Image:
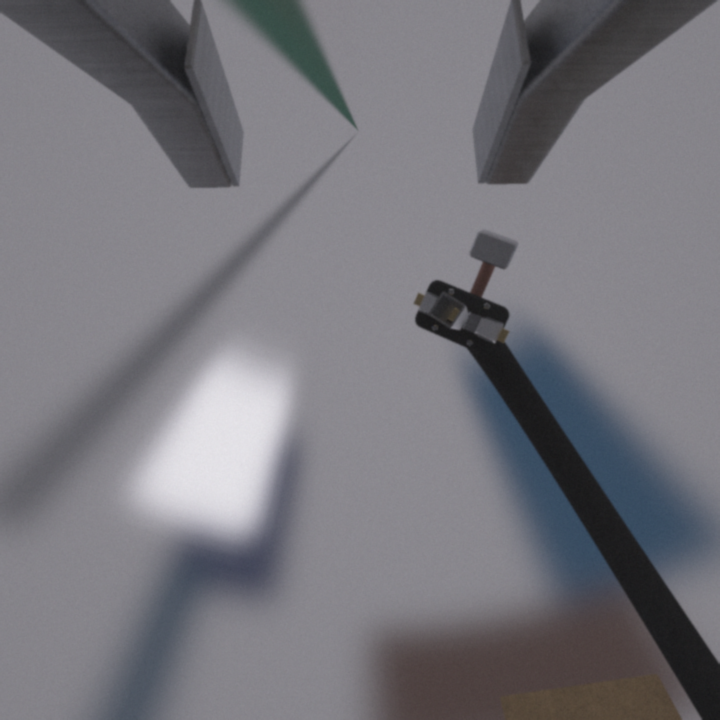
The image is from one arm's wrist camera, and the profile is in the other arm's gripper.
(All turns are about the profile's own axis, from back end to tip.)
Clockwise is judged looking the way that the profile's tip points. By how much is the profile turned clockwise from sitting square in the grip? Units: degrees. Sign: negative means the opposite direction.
-9
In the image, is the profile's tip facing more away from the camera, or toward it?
Toward
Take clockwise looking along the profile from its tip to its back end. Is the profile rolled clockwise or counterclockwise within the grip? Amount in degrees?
Clockwise, 9°
